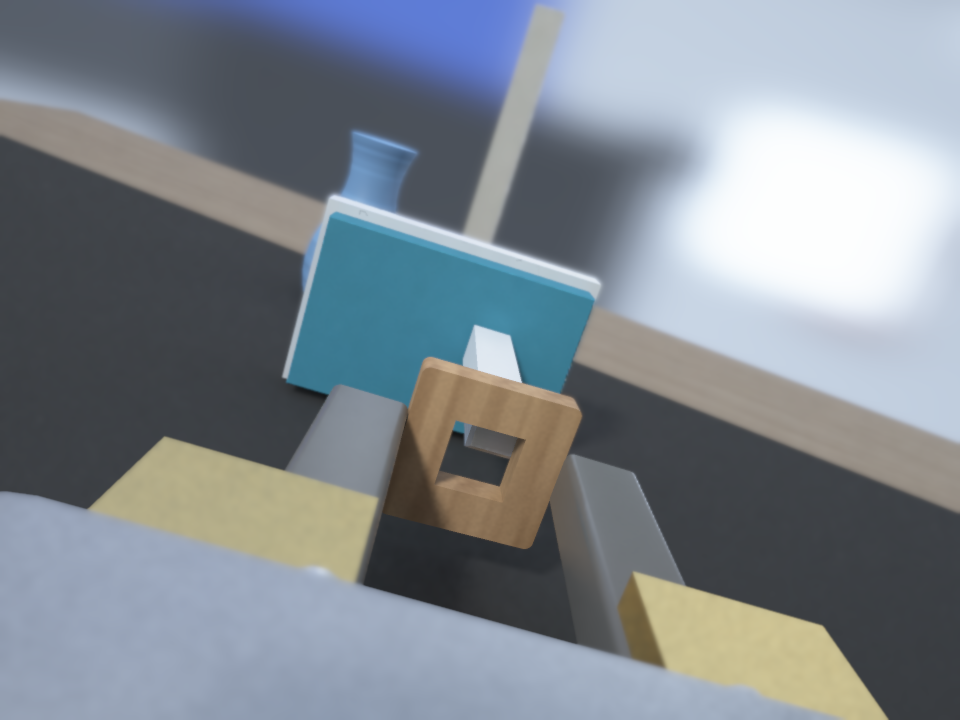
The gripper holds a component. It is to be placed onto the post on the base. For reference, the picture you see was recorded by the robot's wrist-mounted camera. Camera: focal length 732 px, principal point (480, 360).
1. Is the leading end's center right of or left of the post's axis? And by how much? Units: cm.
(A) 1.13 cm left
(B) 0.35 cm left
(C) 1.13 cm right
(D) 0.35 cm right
B
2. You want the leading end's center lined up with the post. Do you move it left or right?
Right
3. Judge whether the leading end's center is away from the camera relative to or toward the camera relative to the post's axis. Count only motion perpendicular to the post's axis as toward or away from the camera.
Away
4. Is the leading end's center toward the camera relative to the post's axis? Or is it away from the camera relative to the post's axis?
Away
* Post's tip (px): (497, 432)
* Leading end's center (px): (477, 447)
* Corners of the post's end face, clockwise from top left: (483, 407), (524, 419), (510, 456), (470, 445)
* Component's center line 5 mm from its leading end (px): (479, 460)
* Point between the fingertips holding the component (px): (479, 452)
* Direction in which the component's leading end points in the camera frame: [-0.06, -0.31, 0.95]
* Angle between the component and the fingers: 4°
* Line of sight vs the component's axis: 25°
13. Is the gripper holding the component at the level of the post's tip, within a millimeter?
Yes
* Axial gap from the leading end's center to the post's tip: 0.06 cm
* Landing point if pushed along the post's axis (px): (477, 446)
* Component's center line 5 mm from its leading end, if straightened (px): (478, 460)
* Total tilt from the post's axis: 2°
